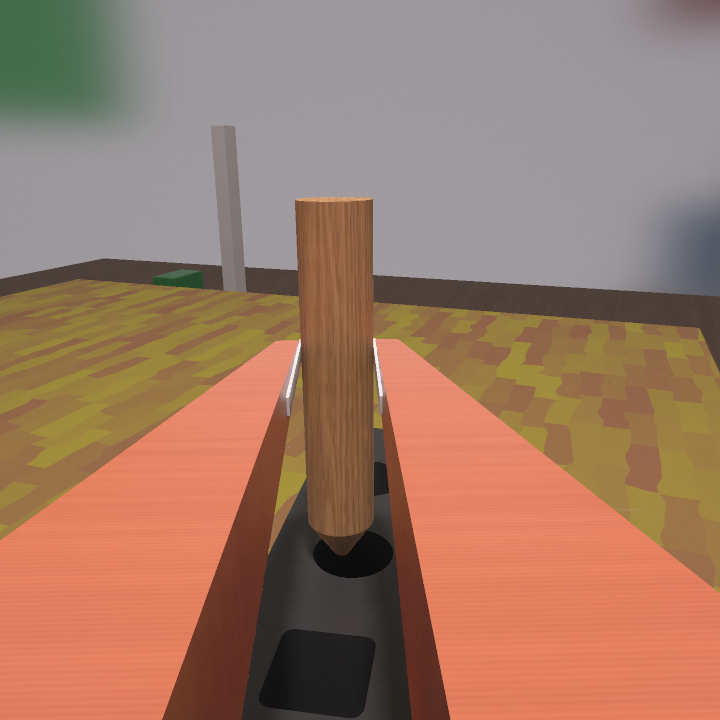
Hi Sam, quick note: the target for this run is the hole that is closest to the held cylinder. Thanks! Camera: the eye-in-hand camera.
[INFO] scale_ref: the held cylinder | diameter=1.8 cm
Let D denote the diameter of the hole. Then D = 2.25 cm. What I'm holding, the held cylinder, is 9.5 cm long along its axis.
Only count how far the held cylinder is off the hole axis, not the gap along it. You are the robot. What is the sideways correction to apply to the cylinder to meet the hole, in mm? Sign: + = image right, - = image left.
+3.2 mm
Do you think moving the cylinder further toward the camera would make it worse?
Yes
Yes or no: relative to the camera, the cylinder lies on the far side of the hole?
No
